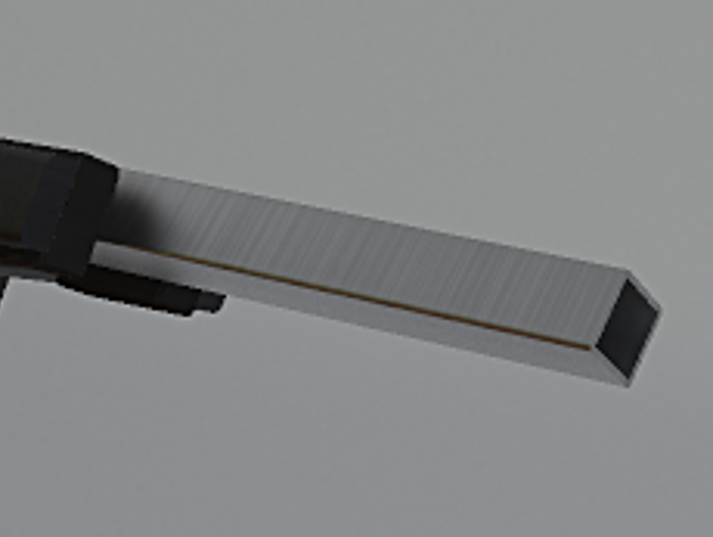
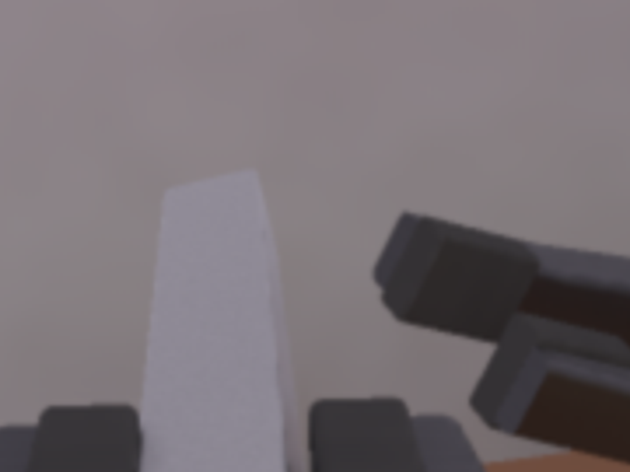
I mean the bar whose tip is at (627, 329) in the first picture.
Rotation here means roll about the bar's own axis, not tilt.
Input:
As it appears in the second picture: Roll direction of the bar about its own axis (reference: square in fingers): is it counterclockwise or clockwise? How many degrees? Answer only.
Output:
13° counterclockwise

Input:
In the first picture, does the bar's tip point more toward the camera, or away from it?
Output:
toward
